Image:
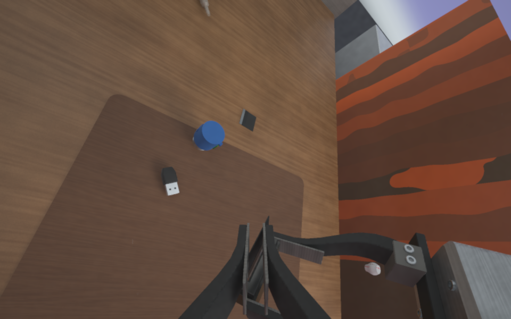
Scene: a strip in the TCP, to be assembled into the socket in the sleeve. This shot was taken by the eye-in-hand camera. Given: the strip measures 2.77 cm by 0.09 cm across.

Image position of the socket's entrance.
(258, 260)

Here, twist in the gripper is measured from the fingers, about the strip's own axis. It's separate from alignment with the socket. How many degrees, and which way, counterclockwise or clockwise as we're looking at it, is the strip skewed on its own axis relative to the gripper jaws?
25 degrees clockwise

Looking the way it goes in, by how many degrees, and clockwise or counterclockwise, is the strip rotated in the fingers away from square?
It's rotated 25° clockwise away from square.

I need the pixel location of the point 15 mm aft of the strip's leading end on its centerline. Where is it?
(258, 245)

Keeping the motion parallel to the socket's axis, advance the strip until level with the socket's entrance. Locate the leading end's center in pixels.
(257, 267)

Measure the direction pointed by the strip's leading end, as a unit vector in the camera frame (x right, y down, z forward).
[-0.01, 0.77, 0.63]

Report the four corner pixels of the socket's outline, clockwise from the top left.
(265, 241), (267, 242), (249, 281), (247, 280)

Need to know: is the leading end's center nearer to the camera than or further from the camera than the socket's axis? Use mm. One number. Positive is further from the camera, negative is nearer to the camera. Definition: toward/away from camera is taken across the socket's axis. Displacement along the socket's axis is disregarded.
-4

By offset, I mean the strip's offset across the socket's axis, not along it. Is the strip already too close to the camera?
Yes

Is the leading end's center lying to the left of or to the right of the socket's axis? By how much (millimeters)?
0 mm
